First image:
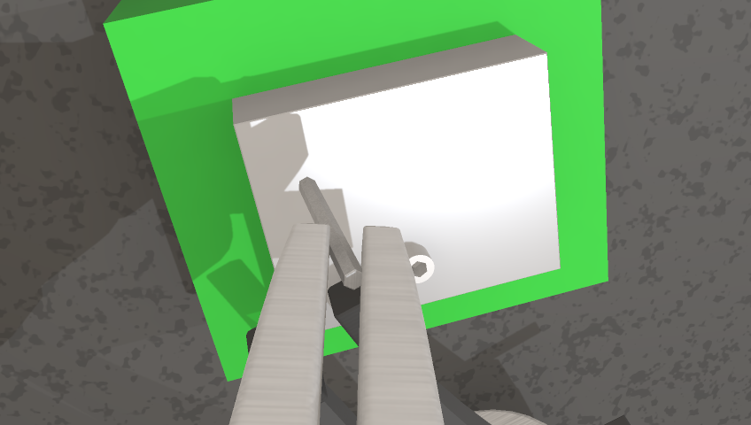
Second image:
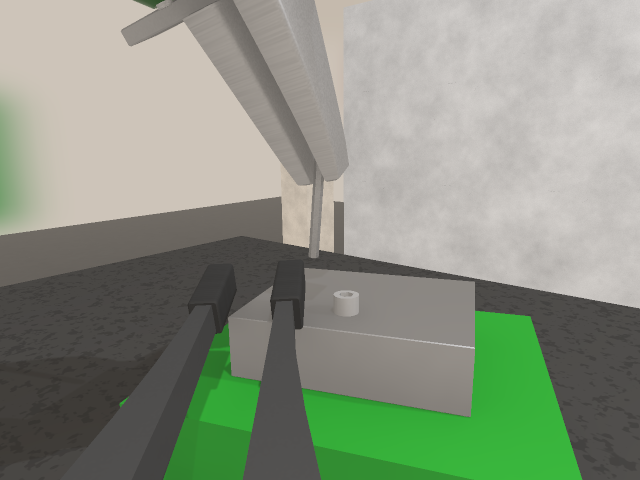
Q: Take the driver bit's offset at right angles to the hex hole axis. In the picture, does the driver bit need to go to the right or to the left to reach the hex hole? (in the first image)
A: It needs to go to the right.
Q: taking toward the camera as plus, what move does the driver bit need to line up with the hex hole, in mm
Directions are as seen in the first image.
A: -33.5 mm
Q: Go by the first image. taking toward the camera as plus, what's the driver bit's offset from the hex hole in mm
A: +33.5 mm
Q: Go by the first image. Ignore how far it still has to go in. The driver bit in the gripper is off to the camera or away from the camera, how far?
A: To the camera, 33.5 mm.
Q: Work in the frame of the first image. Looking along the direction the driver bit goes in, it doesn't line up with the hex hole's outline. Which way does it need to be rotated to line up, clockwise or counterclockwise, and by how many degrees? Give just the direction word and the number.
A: counterclockwise 13.2
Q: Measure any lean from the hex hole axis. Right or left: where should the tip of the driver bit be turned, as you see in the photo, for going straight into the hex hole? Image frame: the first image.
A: right
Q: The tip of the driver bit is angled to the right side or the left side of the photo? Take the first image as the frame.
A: It is angled to the left side.
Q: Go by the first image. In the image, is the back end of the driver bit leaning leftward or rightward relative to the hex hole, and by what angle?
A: Rightward, 4.7°
